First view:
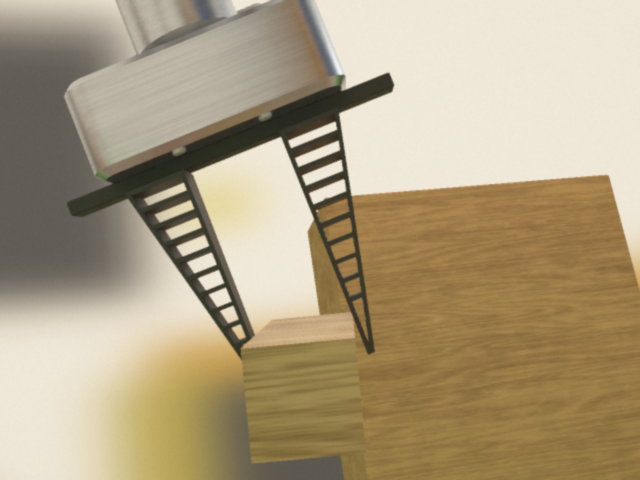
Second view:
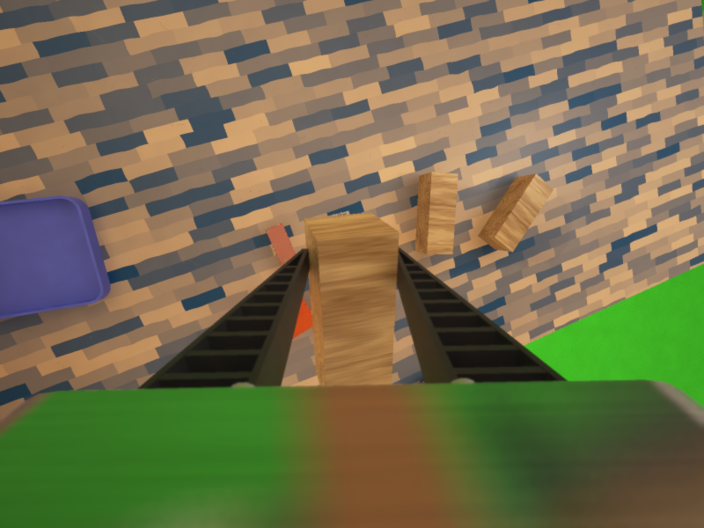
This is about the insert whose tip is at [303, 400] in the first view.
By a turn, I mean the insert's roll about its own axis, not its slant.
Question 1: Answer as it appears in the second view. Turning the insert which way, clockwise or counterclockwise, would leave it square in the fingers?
clockwise
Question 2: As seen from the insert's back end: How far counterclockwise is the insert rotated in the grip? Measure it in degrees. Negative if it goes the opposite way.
+16.2
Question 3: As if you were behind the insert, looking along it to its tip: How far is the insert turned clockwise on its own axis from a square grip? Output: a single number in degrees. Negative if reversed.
-16.2
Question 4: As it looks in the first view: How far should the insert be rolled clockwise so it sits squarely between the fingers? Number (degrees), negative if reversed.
-16.2
